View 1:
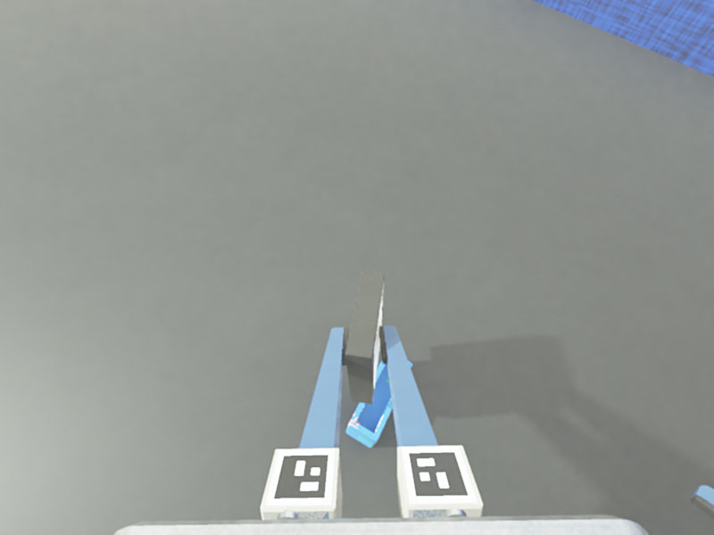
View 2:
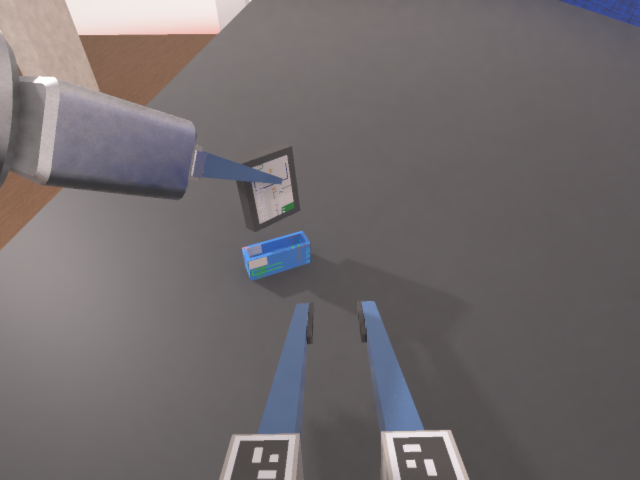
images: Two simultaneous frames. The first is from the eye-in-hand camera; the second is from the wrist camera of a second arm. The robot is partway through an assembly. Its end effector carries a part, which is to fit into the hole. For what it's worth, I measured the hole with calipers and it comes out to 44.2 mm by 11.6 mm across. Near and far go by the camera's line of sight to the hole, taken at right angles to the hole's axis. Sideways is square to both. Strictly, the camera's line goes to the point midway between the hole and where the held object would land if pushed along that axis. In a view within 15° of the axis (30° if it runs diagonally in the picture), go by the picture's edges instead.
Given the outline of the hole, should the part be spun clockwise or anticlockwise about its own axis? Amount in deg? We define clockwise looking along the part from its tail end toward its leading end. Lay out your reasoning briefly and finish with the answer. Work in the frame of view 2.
Across its leading end, its midline runs from [250, 230] to [296, 208]
Matched to the hole, that would run from [246, 226] to [300, 211]
So it's rolled about 19° anticlockwise
So: Clockwise, 19°
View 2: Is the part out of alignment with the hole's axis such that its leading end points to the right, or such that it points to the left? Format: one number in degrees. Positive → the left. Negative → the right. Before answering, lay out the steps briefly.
Leading end at [274, 219]
50 mm back along its center line: [263, 156]
If it were straight, that would be at [267, 160]
The difference has a component of 3.8 px to the left
At about 1.46 px/mm, that's 3.8 / 1.46 = 2.6 mm
Its tail end leans asin(2.6 / 50) = 3° that way, so its leading end points to the right
So: -3
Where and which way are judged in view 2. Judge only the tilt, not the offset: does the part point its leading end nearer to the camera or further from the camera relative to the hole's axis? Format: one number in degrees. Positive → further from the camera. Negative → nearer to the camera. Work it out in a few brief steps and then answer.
If it were straight, the part would be seen about 54° from end-on
It's seen about 63° from end-on
Its tail end leans 63 - 54 = 9° further from the camera, so its leading end points nearer to the camera
So: -9
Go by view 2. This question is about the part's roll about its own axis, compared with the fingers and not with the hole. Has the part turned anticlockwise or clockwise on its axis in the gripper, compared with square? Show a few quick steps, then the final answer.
Across its leading end, its midline runs from [250, 230] to [296, 208]
Square in the fingers, that would run from [253, 231] to [292, 207]
So it's rolled about 10° clockwise
So: Clockwise
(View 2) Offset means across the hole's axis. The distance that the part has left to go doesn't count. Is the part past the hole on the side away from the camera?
Yes
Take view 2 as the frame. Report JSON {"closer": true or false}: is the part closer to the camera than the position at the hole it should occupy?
{"closer": false}
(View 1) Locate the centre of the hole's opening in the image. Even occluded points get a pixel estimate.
[382, 391]
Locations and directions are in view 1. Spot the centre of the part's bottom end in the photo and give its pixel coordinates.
[367, 363]
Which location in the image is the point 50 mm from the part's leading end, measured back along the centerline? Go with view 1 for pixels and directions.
[366, 313]
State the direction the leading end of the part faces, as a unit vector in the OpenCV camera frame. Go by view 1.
[0.05, 0.65, 0.76]
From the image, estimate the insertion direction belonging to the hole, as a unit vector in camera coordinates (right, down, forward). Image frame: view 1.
[-0.10, 0.59, 0.80]
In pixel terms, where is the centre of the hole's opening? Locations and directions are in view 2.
[276, 245]
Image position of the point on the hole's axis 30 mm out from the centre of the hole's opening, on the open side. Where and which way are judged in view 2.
[272, 213]
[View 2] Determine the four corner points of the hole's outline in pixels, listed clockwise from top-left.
[245, 248], [300, 233], [306, 241], [250, 258]
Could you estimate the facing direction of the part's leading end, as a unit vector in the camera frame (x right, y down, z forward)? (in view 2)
[0.09, 0.85, 0.52]
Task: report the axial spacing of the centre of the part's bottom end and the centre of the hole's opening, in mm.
13.6 mm
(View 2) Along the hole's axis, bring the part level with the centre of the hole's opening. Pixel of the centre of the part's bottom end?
[275, 233]
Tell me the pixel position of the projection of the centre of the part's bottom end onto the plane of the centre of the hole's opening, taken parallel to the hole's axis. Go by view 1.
[364, 372]
